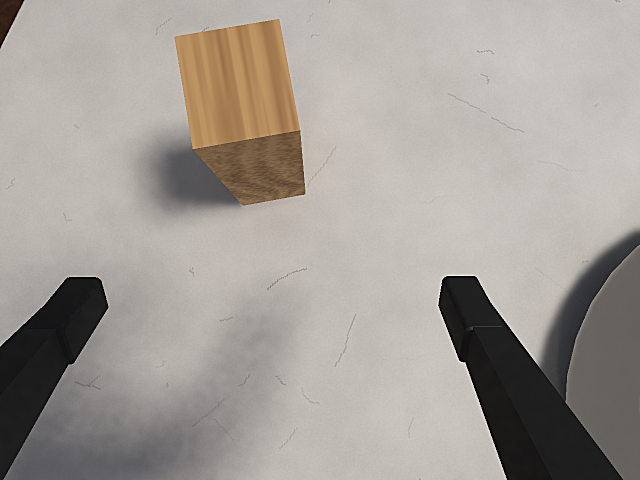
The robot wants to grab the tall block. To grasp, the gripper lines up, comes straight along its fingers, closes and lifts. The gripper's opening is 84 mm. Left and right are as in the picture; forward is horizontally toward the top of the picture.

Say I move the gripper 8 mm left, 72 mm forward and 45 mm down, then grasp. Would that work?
Yes

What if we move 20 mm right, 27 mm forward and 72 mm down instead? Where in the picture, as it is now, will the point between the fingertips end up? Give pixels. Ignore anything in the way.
(338, 224)

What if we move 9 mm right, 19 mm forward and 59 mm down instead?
(311, 240)

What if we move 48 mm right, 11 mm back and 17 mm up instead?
(489, 346)

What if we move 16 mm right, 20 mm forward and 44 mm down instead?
(329, 233)

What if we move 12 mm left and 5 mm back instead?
(223, 310)

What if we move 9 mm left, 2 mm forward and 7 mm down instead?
(243, 285)

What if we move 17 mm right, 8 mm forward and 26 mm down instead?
(335, 263)

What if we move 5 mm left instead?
(255, 292)
